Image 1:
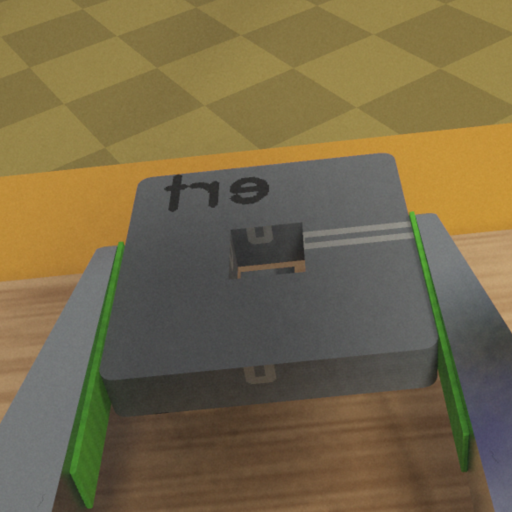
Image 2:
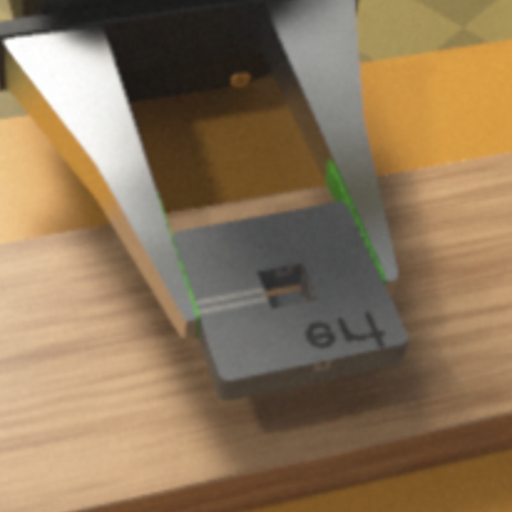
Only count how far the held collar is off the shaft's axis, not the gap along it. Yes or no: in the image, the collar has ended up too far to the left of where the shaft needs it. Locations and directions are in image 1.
No
